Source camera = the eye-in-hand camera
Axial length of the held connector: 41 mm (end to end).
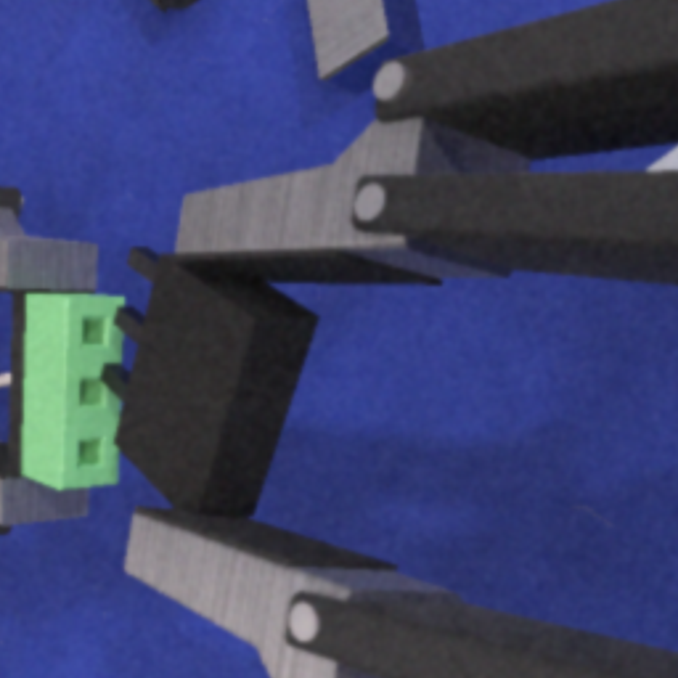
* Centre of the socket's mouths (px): (93, 392)
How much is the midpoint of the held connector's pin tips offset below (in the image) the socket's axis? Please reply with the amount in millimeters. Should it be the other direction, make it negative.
-16
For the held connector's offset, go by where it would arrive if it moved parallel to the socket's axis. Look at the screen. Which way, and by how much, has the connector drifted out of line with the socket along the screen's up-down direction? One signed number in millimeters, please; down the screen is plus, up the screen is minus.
-16 mm
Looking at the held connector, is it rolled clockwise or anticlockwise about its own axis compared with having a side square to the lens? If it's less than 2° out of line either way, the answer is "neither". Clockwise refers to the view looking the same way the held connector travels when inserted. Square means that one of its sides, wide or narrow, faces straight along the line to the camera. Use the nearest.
Anticlockwise
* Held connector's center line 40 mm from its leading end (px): (251, 422)
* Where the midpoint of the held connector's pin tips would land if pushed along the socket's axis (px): (100, 312)
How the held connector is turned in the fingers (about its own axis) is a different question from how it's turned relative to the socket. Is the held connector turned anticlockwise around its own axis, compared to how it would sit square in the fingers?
Yes
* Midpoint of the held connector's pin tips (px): (122, 314)
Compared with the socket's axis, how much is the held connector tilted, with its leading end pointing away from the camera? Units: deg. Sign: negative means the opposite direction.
-3.3
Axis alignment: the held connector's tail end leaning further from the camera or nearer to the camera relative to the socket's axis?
Further
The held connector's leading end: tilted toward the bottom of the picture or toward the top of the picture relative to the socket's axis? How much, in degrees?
Up, 21.6°
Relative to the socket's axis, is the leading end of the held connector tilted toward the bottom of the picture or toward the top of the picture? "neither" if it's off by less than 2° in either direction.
Up
